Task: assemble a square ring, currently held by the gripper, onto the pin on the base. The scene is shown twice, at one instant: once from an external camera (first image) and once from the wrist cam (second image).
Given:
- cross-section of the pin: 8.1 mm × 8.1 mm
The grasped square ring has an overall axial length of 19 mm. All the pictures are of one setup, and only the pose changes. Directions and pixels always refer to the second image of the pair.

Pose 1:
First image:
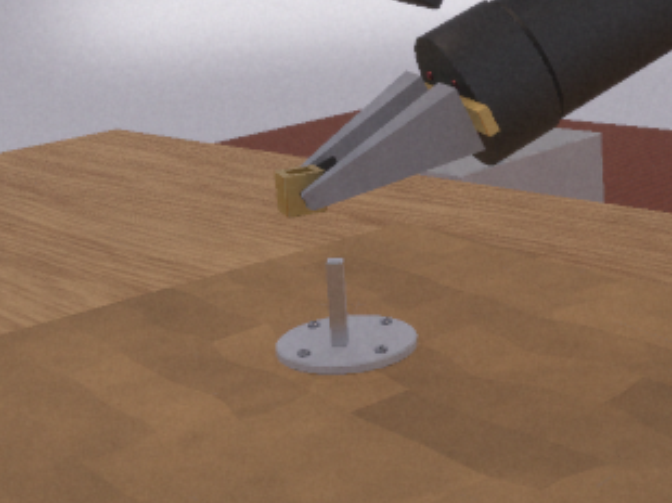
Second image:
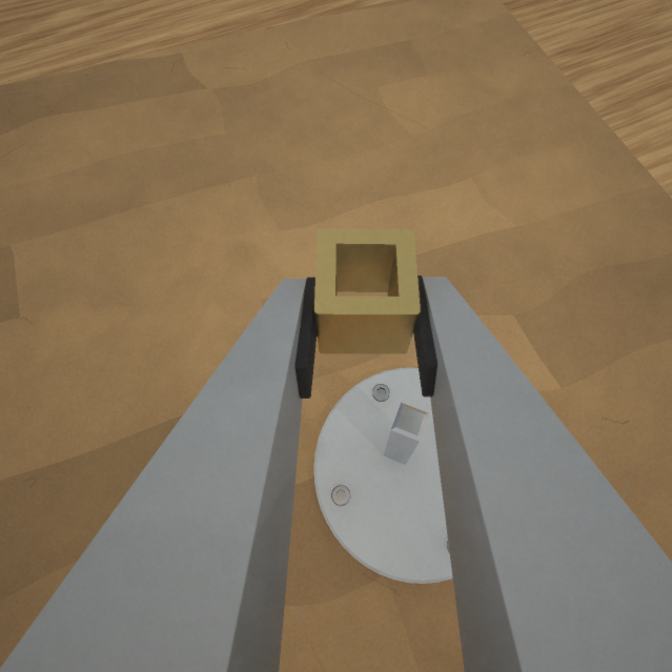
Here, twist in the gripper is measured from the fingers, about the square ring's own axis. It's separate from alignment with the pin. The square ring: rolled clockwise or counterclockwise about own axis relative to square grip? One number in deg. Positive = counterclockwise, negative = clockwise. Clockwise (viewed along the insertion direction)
0
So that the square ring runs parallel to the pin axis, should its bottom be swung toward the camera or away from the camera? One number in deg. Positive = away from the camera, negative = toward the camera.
2
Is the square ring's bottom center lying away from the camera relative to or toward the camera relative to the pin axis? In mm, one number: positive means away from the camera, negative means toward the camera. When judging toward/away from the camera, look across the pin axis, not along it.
14.3
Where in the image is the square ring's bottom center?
[362, 314]

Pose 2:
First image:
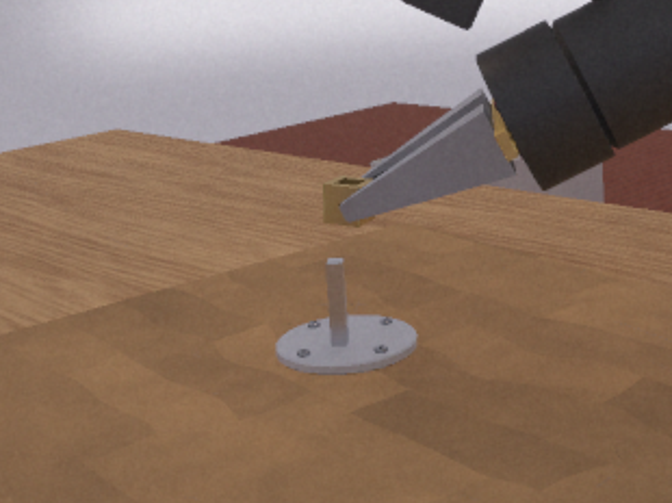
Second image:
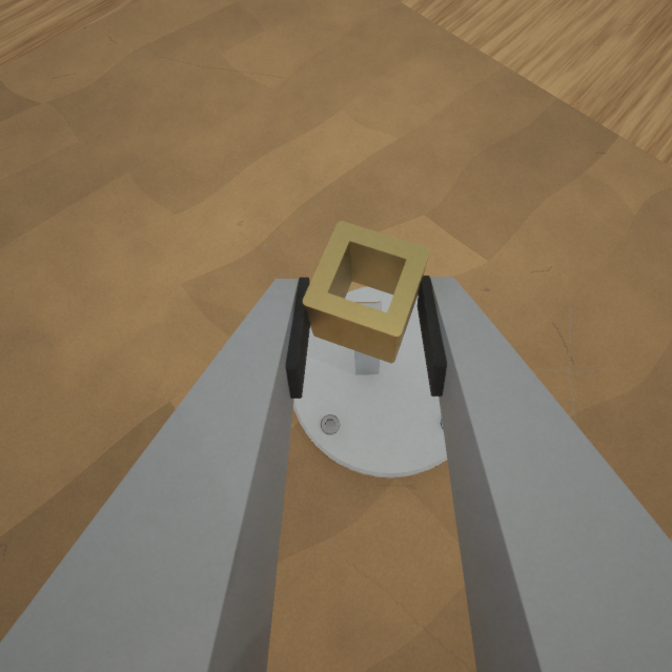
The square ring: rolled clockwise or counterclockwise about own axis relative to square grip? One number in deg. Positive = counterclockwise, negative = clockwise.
-21
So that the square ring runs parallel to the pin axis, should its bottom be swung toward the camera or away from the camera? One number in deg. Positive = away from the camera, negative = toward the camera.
-5
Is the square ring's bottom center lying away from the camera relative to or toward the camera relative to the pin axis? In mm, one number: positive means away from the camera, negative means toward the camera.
-8.7
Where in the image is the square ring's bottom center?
[367, 311]

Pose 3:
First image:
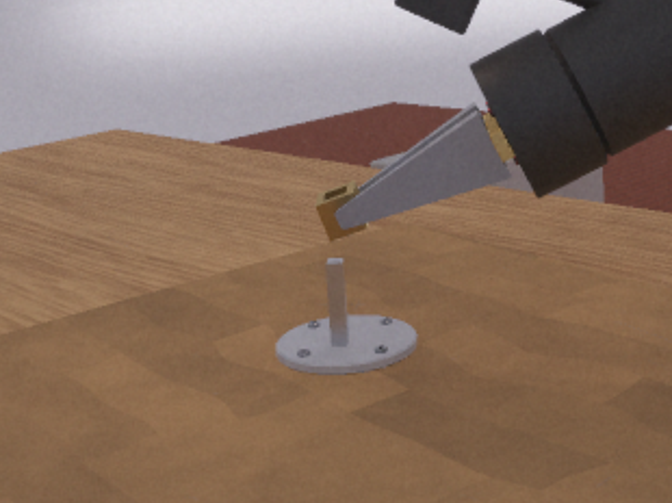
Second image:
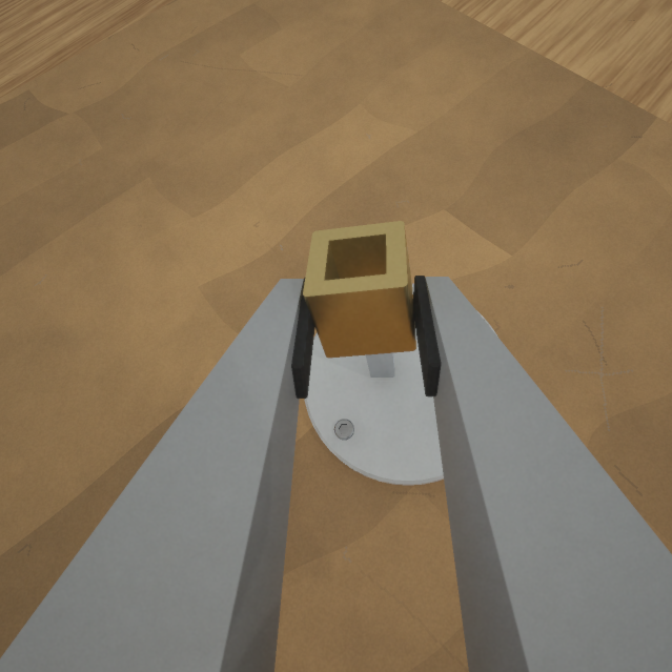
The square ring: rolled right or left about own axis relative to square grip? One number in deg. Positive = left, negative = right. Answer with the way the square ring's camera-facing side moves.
2
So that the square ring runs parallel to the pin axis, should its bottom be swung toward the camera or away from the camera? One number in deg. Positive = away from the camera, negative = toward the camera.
18
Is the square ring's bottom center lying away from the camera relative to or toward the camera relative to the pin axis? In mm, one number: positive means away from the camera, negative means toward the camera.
-8.5
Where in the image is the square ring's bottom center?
[371, 320]

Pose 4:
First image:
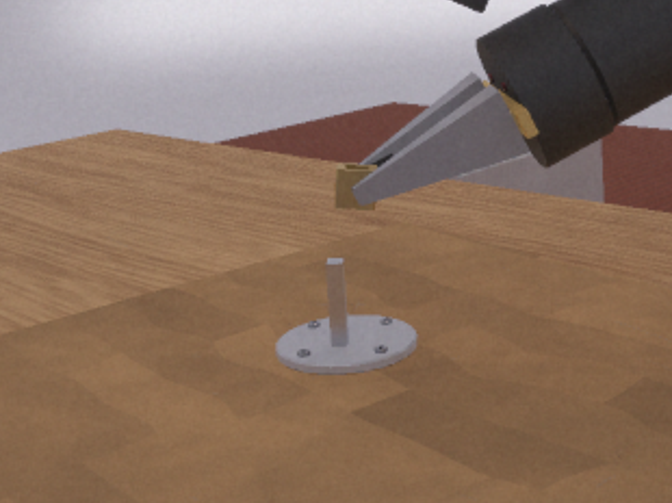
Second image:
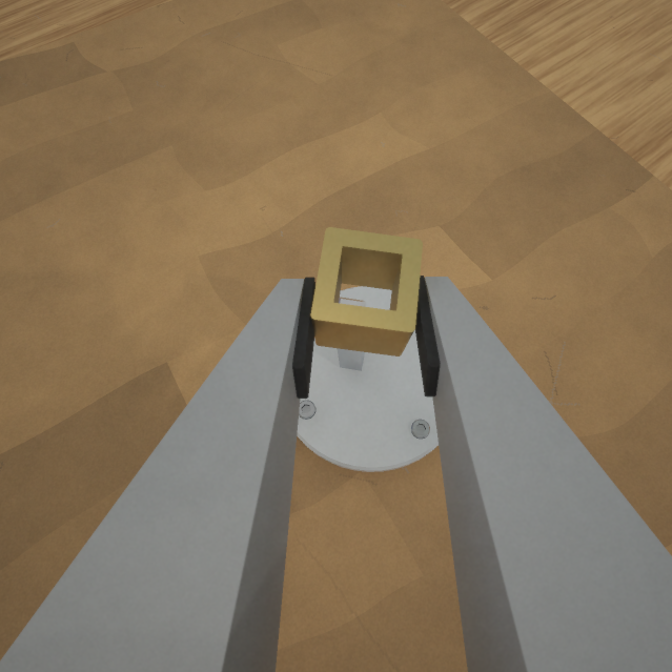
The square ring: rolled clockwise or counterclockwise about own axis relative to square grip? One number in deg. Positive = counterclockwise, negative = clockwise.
-8
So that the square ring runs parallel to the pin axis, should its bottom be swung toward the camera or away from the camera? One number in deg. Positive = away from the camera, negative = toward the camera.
-7
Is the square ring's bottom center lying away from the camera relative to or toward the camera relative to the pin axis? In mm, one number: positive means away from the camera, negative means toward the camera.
-12.4
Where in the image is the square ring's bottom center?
[363, 310]
